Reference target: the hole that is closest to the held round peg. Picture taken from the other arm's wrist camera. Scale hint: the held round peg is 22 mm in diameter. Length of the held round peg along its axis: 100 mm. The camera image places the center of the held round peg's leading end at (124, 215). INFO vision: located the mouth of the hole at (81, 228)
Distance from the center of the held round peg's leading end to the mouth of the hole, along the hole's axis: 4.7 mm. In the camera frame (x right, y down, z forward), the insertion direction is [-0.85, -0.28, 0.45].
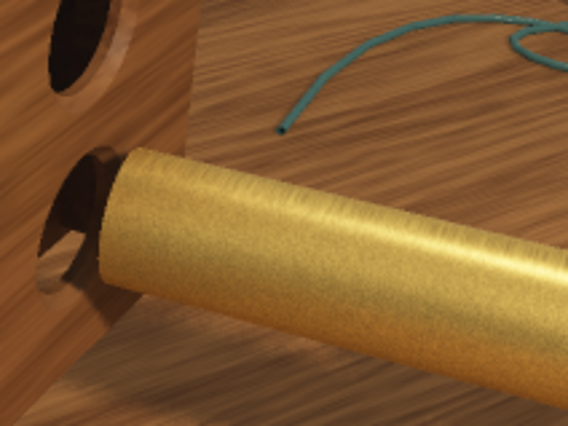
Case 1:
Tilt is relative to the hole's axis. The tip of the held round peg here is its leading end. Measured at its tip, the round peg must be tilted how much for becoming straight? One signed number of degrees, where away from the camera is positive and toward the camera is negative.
+6°
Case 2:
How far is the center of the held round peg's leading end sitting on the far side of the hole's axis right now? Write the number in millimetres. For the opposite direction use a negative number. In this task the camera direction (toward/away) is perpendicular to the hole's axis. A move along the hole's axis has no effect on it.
3.7
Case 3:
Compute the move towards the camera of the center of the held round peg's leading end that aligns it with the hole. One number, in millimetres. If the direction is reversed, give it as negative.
3.7
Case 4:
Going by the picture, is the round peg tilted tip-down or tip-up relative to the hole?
tip-down
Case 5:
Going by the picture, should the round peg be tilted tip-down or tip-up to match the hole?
tip-up
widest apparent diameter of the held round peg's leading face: 139 px
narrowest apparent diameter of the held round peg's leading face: 38 px
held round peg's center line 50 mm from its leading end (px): (444, 298)
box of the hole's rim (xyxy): [43, 157, 117, 297]
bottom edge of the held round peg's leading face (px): (106, 283)
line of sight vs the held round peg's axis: 74 deg
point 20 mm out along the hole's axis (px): (196, 269)
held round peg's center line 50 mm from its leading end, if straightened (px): (432, 324)
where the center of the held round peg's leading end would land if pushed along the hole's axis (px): (98, 206)
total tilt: 8 deg
